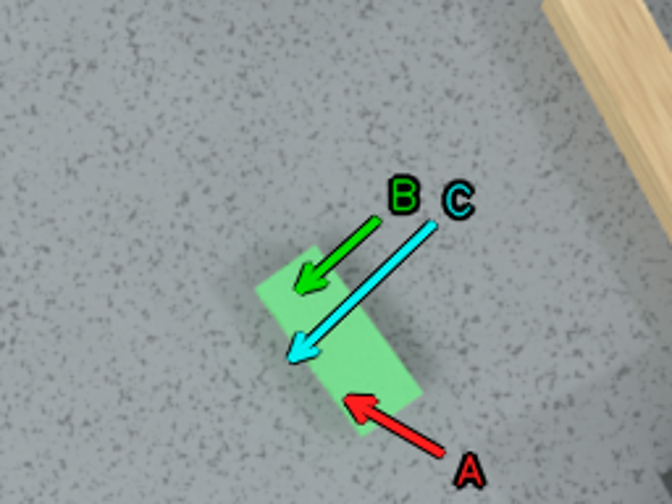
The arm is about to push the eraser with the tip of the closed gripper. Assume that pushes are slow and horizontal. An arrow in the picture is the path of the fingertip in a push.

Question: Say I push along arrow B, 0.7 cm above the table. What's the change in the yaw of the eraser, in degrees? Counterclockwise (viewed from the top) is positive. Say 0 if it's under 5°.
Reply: 33
